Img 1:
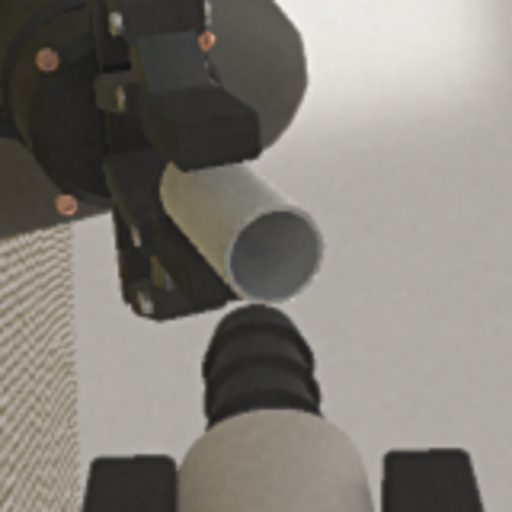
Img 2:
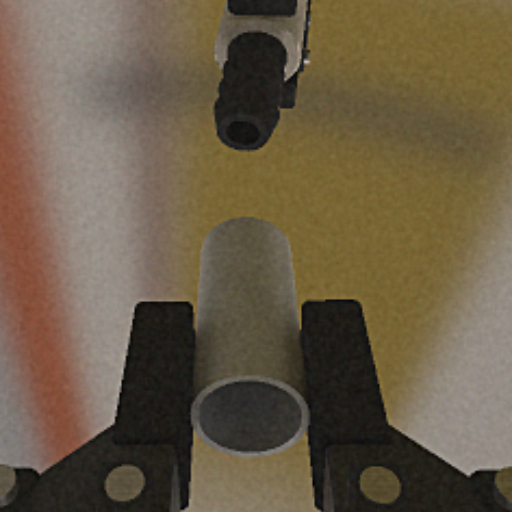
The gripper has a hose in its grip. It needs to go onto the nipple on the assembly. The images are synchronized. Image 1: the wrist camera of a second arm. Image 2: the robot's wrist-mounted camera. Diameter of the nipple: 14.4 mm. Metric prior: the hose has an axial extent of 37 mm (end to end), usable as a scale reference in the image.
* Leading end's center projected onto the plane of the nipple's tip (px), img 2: (261, 149)

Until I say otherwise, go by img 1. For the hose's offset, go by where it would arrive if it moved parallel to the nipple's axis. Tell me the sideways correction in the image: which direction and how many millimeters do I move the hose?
Left, 4.5 mm

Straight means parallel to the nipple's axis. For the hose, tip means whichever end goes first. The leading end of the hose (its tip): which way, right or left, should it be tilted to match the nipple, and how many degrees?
Left, 17°
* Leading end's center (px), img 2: (246, 253)
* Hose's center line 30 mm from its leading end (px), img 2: (248, 379)
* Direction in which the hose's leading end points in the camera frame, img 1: [0.33, 0.27, -0.90]
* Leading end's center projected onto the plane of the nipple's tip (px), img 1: (291, 361)
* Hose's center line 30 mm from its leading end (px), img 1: (215, 197)
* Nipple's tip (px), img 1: (255, 339)
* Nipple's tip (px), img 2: (242, 133)
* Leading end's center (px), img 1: (275, 256)
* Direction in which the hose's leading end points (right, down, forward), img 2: [0.04, -0.47, 0.88]

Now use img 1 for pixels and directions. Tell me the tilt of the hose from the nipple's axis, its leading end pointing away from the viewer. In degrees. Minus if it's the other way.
-7

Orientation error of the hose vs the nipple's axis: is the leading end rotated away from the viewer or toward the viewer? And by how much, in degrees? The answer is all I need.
Toward, 7°
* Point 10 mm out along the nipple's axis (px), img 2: (236, 168)
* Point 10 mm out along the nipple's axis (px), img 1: (250, 297)

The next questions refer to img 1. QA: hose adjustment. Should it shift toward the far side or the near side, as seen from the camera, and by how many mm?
Near side, 4.3 mm

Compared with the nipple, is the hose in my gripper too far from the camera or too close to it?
It's too far from the camera.
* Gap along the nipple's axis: 26.6 mm

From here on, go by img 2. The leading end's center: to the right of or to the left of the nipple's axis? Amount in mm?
Right, 4.5 mm

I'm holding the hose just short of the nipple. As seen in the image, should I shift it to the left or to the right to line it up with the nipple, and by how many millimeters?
To the left, 4.5 mm
